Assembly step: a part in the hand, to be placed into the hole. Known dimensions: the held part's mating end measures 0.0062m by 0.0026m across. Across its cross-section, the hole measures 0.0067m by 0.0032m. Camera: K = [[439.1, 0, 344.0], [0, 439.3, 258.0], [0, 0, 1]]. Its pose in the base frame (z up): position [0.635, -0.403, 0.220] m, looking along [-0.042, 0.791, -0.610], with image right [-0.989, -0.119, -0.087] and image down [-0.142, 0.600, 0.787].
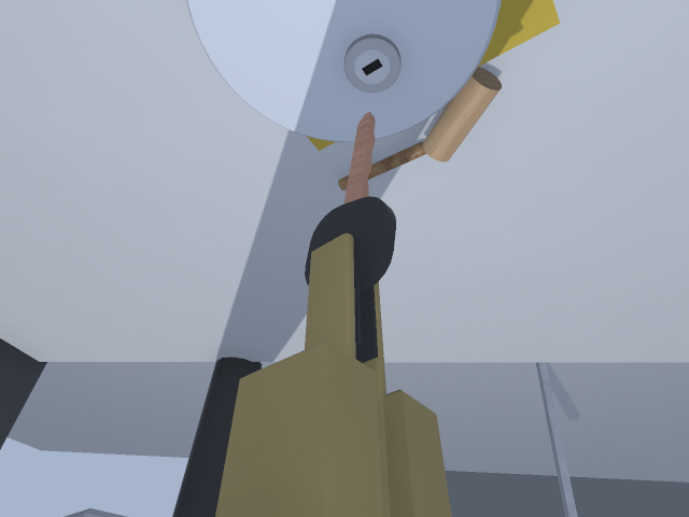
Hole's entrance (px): [372, 67]
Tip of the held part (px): [369, 115]
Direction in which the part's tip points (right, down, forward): [0.14, -0.88, 0.46]
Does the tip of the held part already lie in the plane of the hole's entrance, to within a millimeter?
No
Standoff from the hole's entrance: 29 mm
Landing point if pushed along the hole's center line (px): [374, 66]
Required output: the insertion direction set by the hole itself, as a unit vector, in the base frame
[0.00, 0.00, -1.00]
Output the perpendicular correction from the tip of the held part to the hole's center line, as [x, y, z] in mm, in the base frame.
[0.6, 0.5, 0.0]
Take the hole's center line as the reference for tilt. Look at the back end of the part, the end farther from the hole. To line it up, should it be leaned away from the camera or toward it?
Toward it
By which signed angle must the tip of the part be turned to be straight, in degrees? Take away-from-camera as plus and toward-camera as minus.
+10°
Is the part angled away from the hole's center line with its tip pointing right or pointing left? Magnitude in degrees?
Right, 3°
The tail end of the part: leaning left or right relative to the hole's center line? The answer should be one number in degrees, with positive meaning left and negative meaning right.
3
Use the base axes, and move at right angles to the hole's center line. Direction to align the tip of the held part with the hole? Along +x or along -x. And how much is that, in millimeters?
+x, 1 mm
